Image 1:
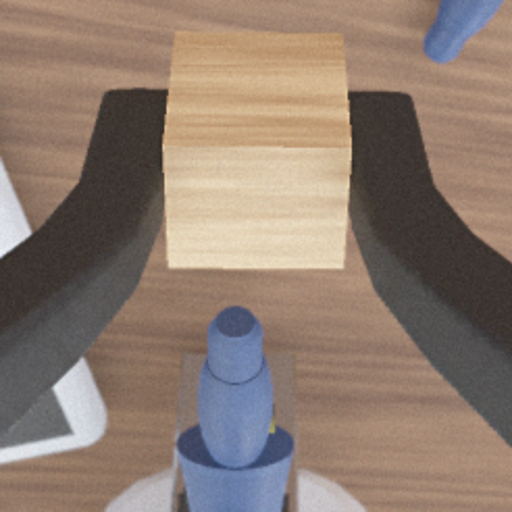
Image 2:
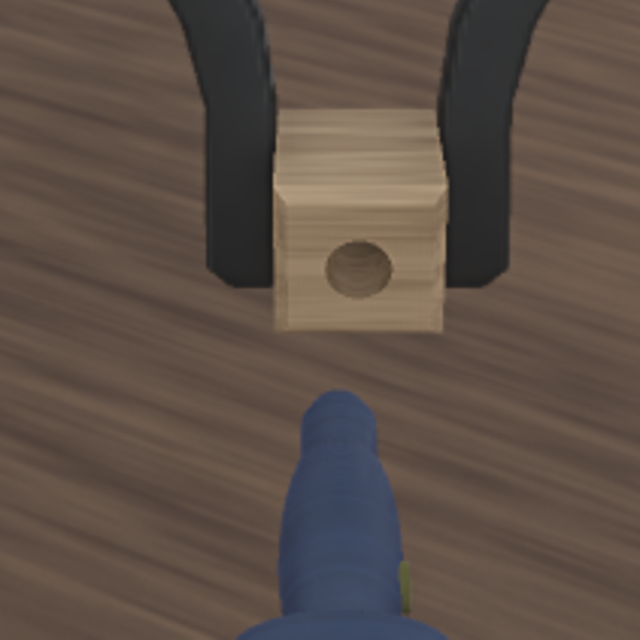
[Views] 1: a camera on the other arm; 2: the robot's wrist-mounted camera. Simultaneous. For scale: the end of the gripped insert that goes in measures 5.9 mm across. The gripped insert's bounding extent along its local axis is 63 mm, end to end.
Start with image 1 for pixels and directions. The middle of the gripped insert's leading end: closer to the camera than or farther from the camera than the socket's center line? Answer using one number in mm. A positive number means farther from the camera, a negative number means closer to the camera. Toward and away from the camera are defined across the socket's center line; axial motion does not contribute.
+1.2

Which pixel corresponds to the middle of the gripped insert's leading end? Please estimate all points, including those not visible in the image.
(235, 321)

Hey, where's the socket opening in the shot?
(255, 213)

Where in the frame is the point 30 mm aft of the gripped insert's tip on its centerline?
(235, 487)

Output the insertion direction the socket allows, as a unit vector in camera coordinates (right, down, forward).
[0.02, -0.82, -0.57]

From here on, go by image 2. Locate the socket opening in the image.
(358, 270)

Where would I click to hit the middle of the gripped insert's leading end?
(338, 411)

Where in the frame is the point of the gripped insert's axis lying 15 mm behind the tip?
(340, 567)

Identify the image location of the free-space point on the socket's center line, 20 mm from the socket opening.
(365, 424)

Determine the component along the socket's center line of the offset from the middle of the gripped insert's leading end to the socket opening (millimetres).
17.2 mm

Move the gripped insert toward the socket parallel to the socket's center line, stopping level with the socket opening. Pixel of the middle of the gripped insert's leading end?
(336, 280)

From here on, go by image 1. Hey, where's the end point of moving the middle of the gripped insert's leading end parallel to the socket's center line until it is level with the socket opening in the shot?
(235, 204)
